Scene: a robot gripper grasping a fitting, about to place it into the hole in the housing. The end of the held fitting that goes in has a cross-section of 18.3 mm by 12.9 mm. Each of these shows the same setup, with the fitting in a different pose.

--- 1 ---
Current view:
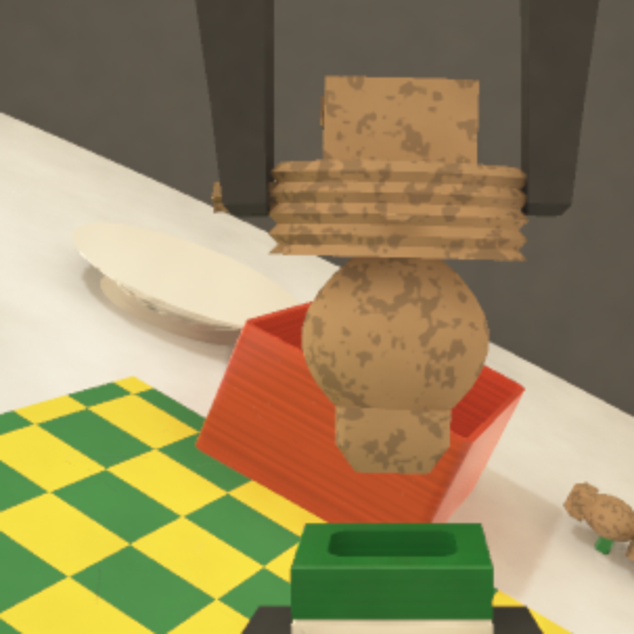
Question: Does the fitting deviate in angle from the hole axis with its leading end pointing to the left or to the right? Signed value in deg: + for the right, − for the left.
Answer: -1
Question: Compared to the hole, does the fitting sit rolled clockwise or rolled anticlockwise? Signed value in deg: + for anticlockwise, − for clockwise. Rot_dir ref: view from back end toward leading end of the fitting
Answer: 0
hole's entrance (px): (392, 543)
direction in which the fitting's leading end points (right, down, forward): [-0.03, 0.96, 0.28]

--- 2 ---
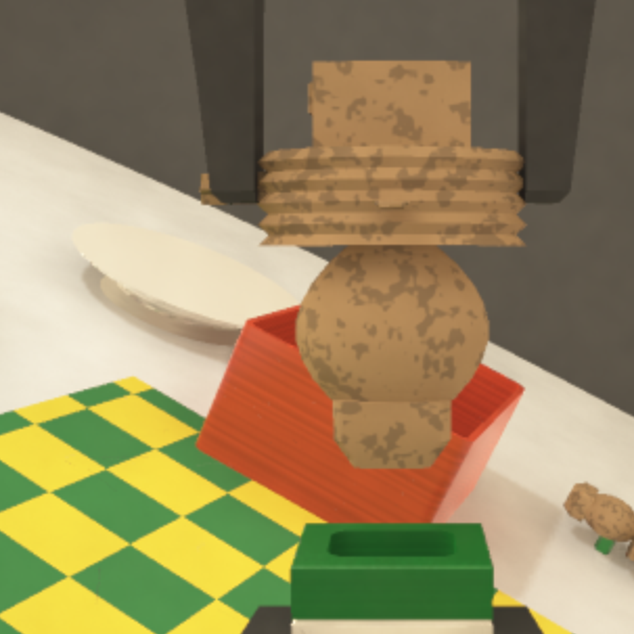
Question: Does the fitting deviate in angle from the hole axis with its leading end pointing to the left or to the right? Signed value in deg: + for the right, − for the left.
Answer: 0
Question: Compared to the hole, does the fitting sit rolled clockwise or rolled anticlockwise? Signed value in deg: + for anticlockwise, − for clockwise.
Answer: 0
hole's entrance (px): (392, 543)
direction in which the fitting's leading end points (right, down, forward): [0.00, 0.96, 0.28]

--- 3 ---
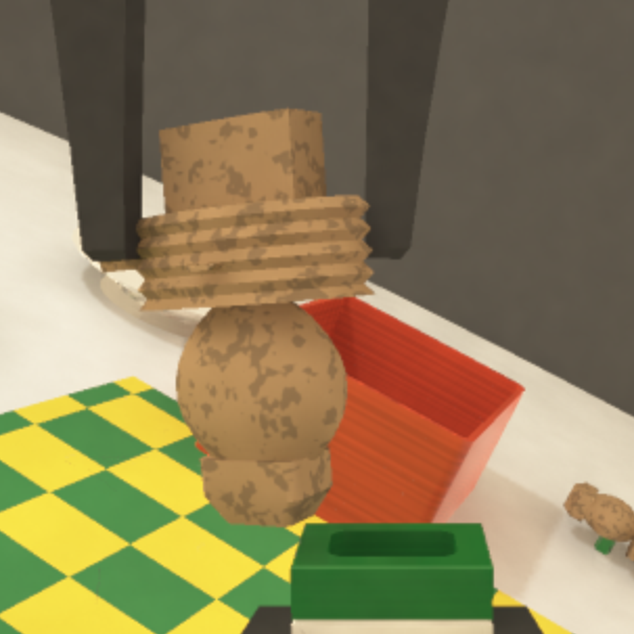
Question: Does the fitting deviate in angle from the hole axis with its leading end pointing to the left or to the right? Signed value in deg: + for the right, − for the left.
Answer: 4
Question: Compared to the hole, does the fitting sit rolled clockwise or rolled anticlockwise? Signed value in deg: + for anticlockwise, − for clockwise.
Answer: -26
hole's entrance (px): (392, 543)
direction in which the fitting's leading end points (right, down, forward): [0.06, 0.96, 0.27]

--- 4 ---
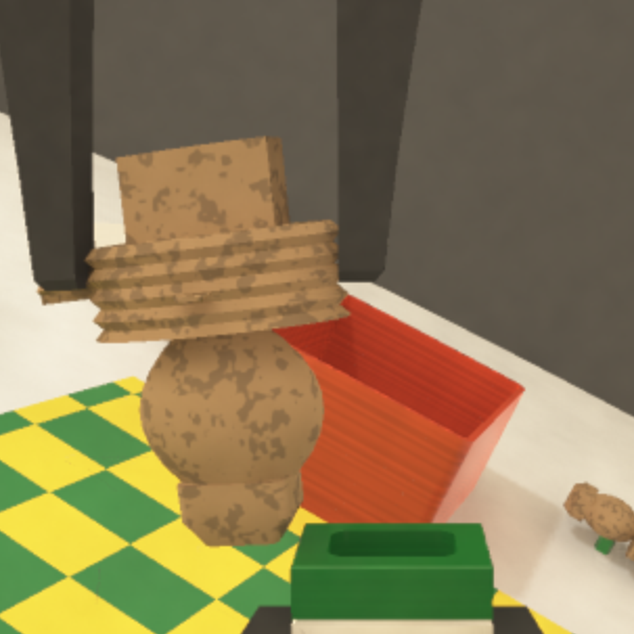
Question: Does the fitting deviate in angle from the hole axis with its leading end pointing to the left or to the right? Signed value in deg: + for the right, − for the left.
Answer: 5
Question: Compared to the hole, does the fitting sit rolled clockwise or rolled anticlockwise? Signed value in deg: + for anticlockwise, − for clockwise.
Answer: -8
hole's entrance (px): (392, 543)
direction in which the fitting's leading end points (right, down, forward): [0.09, 0.94, 0.32]

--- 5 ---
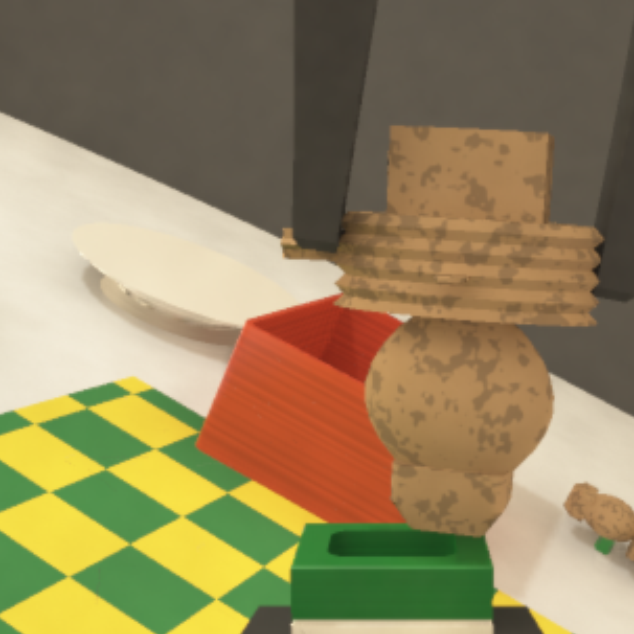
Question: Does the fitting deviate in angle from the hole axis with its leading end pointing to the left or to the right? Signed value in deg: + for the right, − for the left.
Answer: -3
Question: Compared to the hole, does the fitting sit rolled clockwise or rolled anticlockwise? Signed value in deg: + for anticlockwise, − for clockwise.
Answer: -14
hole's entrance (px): (392, 543)
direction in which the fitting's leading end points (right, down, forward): [-0.05, 0.95, 0.32]
